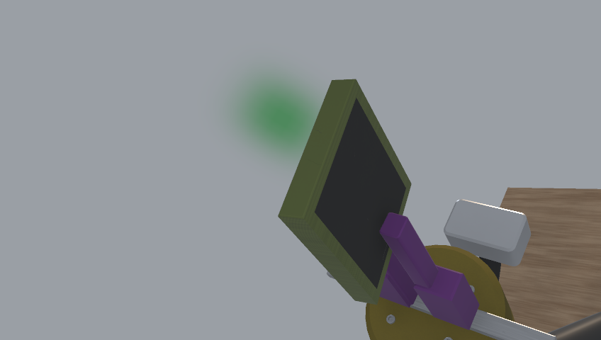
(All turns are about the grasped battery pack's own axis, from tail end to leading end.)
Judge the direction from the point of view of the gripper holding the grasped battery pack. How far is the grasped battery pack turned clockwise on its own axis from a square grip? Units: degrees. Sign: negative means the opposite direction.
10

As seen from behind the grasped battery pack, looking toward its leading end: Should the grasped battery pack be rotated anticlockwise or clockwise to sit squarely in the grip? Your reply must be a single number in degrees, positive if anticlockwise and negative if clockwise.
10

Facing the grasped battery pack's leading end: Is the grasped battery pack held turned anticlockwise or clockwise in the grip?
anticlockwise

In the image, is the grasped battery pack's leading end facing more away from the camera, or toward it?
toward
